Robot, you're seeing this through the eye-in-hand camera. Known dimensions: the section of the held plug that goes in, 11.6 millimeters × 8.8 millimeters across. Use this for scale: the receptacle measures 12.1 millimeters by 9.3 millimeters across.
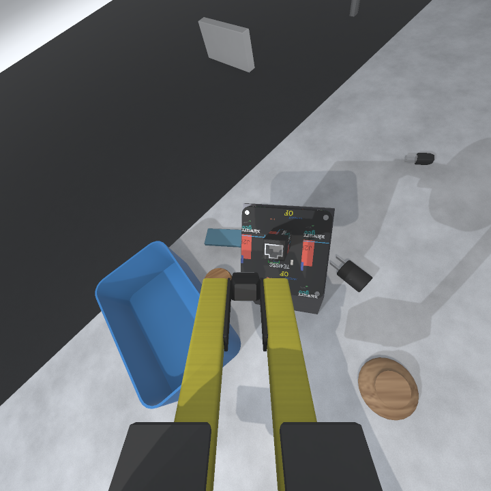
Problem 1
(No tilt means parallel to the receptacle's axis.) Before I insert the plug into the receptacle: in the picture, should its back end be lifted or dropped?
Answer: Dropped

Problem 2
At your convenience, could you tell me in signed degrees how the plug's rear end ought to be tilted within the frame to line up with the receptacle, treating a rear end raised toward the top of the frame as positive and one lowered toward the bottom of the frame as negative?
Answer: -11°

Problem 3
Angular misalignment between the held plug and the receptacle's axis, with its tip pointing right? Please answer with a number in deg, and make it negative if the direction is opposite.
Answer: -16

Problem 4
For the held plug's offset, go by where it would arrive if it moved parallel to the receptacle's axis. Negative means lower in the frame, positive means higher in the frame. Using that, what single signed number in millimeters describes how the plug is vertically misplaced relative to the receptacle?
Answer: -10.3 mm

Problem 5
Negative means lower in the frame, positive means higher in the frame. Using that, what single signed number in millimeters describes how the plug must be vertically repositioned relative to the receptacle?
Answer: +10.3 mm

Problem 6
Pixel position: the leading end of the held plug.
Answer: (245, 276)

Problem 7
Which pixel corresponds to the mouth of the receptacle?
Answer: (273, 250)

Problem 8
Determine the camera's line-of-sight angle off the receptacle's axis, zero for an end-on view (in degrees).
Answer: 18

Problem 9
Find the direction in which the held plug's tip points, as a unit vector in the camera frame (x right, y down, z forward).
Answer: [0.00, -0.07, 1.00]

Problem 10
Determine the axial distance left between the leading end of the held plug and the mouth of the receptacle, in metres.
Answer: 0.0325

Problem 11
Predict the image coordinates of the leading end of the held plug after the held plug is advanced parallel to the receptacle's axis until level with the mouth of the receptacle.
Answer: (257, 261)
